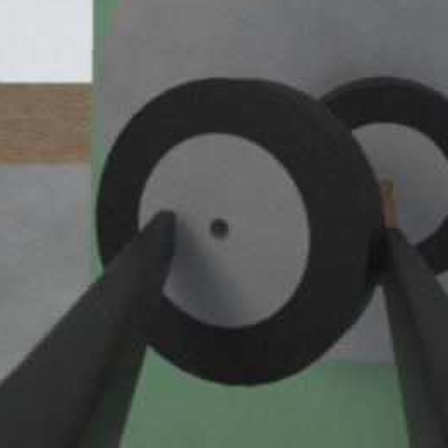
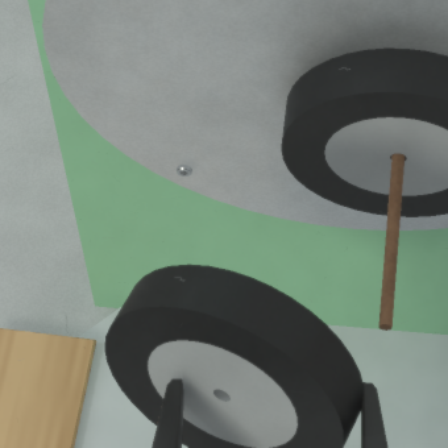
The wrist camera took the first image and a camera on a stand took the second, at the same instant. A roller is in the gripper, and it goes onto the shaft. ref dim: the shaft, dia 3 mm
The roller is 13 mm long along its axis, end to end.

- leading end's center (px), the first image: (248, 218)
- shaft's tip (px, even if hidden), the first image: (394, 254)
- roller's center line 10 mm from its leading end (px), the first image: (225, 226)
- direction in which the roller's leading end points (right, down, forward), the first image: [0.46, 0.05, 0.89]
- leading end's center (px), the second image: (246, 350)
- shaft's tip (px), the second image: (385, 327)
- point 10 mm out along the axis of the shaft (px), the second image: (382, 367)
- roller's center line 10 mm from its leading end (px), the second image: (226, 386)
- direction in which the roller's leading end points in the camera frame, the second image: [0.40, -0.68, 0.61]
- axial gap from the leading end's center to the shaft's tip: 13 mm
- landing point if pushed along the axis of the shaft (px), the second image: (252, 296)
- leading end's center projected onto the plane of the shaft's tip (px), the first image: (256, 196)
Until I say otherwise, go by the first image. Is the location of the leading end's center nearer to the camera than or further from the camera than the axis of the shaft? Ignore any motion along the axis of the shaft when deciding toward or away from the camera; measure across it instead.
nearer
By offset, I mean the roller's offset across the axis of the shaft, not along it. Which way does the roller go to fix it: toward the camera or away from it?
Away from the camera, 9 mm.
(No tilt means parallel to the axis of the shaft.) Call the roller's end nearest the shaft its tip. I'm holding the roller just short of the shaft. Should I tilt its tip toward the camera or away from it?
Toward the camera.
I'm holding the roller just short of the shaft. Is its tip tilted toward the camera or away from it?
Away from the camera.
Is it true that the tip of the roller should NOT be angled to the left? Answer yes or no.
no
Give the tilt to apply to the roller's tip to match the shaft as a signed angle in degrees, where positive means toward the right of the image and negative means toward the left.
-18°
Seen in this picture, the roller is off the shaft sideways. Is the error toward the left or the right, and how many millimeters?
Toward the left, 30 mm
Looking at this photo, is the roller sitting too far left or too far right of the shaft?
It's sitting too far left.
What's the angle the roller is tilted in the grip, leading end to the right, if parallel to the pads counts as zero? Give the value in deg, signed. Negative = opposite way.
+22
